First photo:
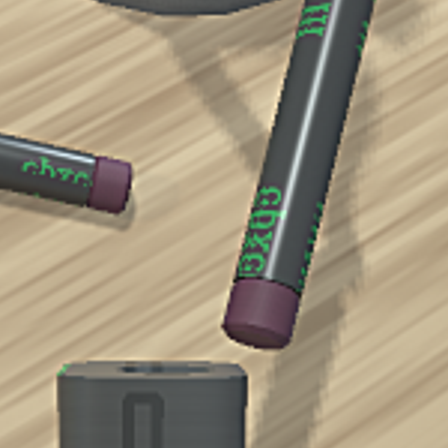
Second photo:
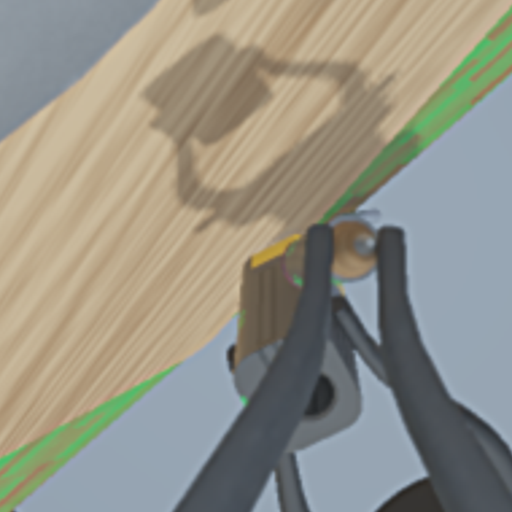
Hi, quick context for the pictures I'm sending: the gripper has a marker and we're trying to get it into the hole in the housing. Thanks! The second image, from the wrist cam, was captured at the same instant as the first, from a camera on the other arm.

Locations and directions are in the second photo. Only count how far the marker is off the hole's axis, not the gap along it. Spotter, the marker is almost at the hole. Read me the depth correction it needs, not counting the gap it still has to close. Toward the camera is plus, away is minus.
-33.7 mm
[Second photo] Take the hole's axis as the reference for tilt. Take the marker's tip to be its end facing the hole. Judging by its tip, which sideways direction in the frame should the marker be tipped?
Right
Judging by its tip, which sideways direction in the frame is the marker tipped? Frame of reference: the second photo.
Left
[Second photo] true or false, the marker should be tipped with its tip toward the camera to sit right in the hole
true
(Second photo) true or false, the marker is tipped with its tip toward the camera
false
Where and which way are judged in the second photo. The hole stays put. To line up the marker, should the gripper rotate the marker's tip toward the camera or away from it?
Rotate the tip 21° toward the camera.
